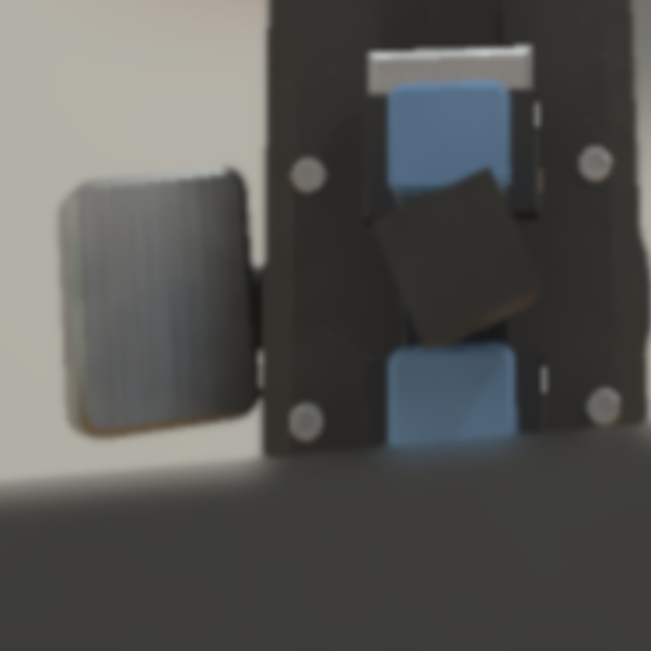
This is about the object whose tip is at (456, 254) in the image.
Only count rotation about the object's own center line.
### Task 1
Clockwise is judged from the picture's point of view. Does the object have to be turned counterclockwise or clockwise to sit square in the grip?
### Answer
Clockwise

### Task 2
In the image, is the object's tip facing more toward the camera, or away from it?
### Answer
Toward

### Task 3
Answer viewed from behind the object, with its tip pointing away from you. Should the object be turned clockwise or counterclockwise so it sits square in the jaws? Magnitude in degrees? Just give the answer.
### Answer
23 degrees counterclockwise
